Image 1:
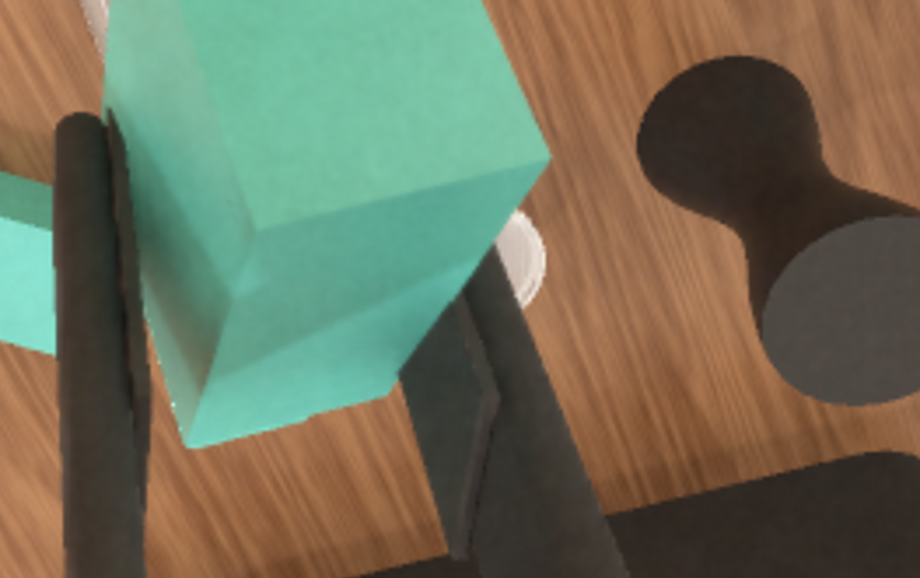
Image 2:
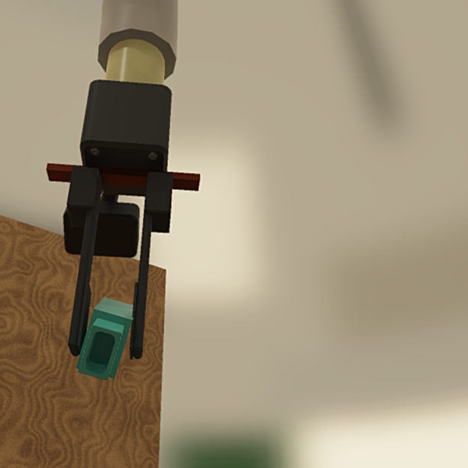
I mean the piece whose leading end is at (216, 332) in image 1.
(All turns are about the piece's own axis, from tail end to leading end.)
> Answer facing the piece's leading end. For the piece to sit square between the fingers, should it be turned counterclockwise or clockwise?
Counterclockwise
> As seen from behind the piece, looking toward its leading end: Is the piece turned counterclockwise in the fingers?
Yes
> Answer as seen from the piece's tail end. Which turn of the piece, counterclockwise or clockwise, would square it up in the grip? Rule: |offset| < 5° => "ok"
Clockwise
